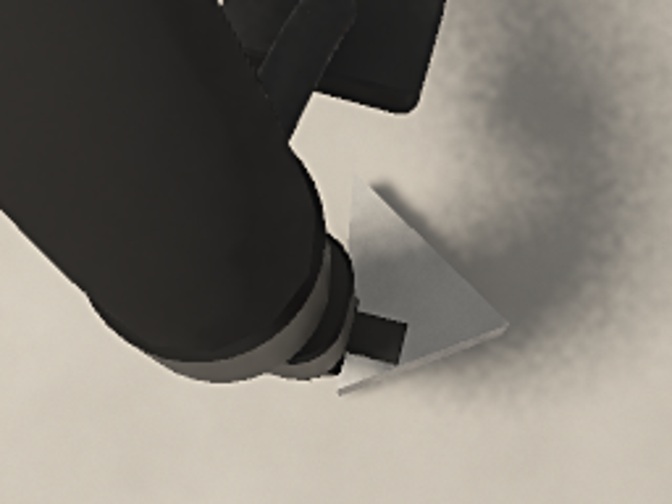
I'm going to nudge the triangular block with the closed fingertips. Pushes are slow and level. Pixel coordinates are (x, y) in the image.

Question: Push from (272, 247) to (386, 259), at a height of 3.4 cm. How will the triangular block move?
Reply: It slides, and turns clockwise by about 20° (seen from above).

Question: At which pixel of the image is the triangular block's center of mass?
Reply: (398, 300)

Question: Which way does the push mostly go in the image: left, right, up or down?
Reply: right
